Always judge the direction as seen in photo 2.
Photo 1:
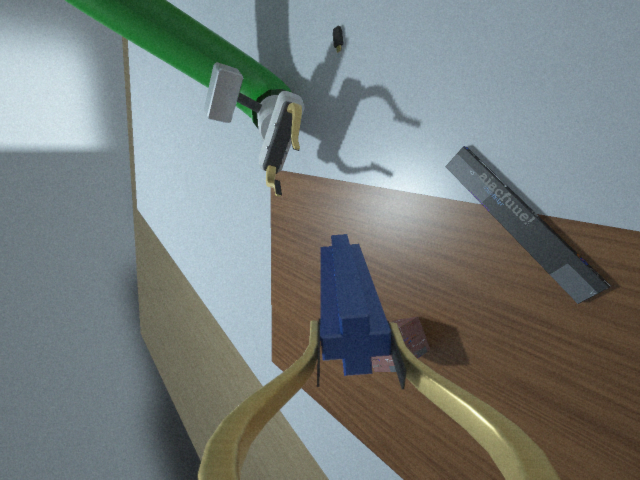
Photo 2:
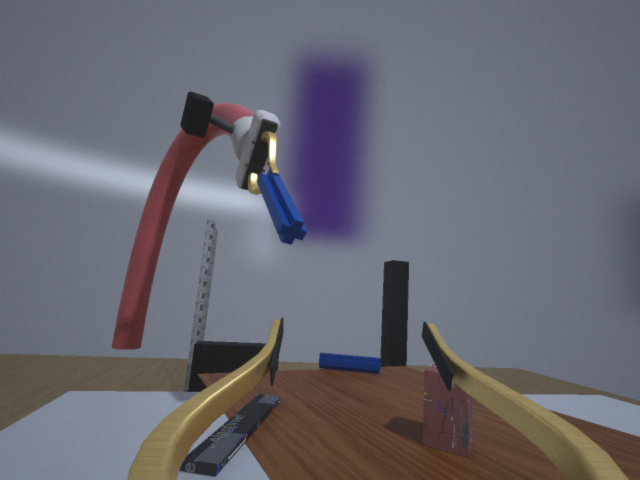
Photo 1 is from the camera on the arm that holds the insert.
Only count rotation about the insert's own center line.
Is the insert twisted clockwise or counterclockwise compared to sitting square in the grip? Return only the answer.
clockwise
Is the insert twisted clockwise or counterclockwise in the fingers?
clockwise
